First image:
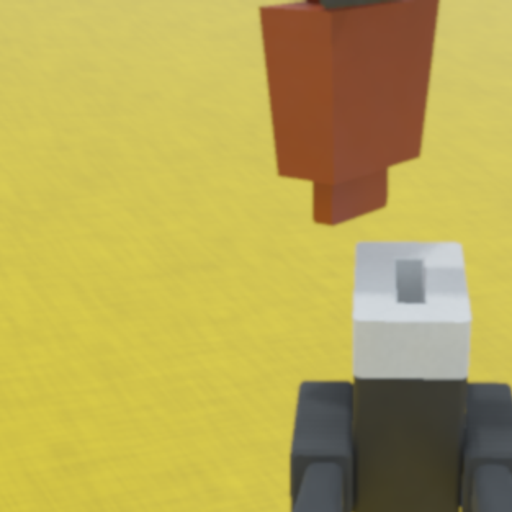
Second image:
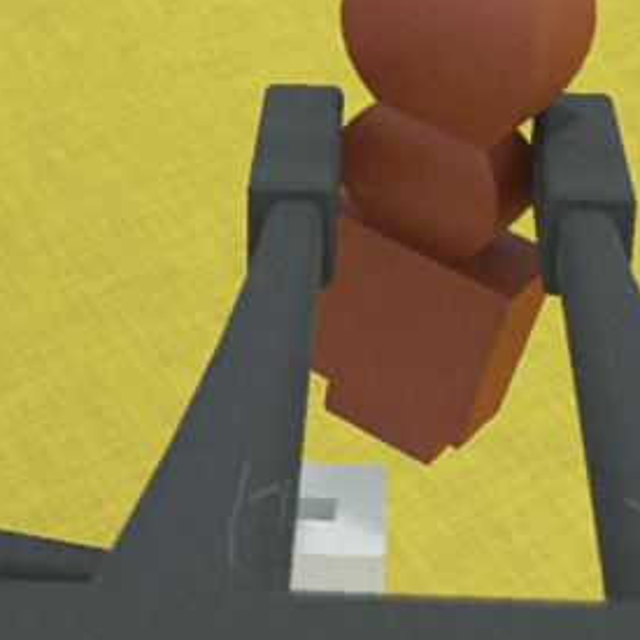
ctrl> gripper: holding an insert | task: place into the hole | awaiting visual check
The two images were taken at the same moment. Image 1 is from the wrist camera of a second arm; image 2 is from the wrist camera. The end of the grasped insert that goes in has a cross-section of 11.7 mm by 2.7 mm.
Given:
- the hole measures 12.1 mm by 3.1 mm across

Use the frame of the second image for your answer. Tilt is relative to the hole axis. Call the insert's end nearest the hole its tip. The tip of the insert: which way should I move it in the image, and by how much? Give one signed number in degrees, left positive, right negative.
-8°
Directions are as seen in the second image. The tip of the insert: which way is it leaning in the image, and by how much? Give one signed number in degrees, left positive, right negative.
8°
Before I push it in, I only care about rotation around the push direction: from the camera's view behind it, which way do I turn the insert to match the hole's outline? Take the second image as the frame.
Counterclockwise
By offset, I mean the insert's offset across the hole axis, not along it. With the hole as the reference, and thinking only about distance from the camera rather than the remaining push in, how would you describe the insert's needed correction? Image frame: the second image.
Closer to the camera
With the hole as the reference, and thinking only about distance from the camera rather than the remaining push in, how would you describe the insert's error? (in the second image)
Further from the camera than the target
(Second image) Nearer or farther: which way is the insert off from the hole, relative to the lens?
Farther
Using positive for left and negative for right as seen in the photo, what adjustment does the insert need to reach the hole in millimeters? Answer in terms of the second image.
+10.3 mm
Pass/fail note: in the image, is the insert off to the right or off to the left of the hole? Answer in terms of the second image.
Off to the right
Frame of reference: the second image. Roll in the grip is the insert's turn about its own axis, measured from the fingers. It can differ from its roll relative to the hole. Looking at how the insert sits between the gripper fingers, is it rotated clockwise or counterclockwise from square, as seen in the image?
Clockwise
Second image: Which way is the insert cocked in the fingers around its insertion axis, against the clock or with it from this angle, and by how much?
With the clock, 32°
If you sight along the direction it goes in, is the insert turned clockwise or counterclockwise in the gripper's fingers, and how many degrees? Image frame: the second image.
Clockwise, 32 degrees
